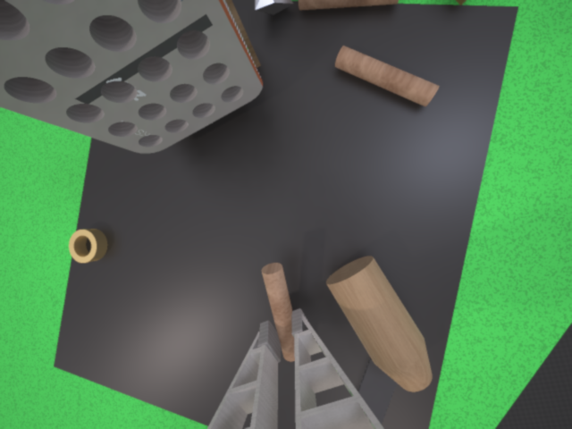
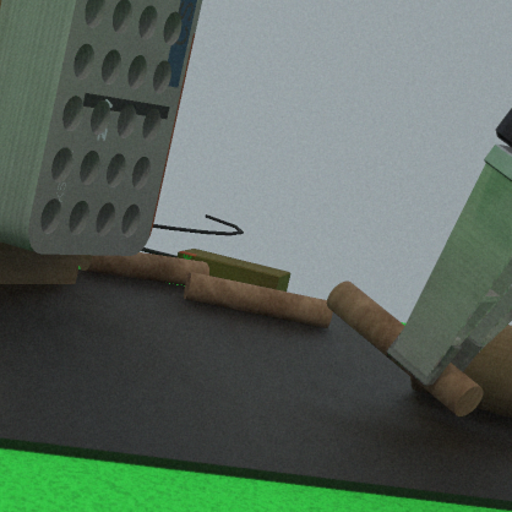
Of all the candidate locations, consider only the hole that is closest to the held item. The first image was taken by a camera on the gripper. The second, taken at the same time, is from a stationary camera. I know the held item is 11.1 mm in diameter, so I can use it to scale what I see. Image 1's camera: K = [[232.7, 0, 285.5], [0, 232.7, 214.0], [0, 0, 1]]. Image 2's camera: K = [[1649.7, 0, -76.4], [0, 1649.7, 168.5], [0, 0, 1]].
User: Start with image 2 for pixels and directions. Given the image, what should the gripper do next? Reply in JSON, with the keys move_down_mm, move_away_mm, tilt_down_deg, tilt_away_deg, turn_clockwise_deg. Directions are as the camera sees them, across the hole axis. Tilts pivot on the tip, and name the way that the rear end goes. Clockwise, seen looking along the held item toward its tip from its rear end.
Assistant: {"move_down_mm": -3.6, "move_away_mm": 0.1, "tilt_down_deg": -20, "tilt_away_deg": 13, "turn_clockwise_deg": 0}
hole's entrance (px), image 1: (203, 110)
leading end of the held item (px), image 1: (271, 268)
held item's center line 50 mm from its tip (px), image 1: (289, 342)
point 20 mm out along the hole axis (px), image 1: (217, 143)
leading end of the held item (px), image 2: (340, 295)
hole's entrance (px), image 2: (105, 219)
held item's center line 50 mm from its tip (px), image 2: (450, 386)
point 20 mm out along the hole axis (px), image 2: (153, 232)
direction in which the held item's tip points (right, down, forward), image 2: [-0.49, -0.49, 0.72]
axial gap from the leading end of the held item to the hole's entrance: 92.2 mm
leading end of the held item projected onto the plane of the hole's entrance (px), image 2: (102, 228)
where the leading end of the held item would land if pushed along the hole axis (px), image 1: (206, 114)
